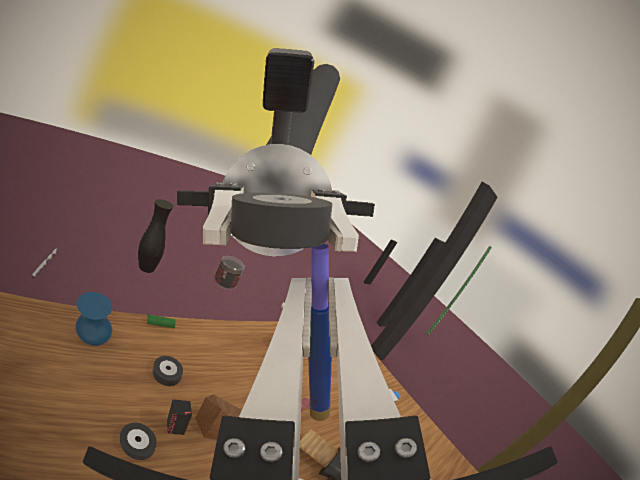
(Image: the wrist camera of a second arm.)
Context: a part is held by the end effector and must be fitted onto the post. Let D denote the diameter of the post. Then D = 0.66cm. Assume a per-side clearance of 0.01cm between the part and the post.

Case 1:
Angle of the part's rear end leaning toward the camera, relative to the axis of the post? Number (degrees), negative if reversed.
-4.3
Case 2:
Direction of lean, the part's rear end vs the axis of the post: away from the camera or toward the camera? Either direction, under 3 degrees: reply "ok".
away
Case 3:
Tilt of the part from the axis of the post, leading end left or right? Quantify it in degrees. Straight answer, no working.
left, 6.1 degrees
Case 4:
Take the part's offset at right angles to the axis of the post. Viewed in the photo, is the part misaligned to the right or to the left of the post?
Left
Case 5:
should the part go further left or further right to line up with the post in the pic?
further right
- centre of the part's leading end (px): [279, 234]
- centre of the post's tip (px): [320, 246]
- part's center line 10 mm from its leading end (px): [281, 207]
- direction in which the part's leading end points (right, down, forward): [-0.10, 0.96, 0.26]
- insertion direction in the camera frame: [0.00, 0.94, 0.34]
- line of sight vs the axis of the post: 68.9 degrees
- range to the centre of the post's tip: 10.9 cm
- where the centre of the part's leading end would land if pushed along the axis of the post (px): [280, 249]
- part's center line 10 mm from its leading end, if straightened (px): [278, 207]
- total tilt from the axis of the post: 7.5 degrees
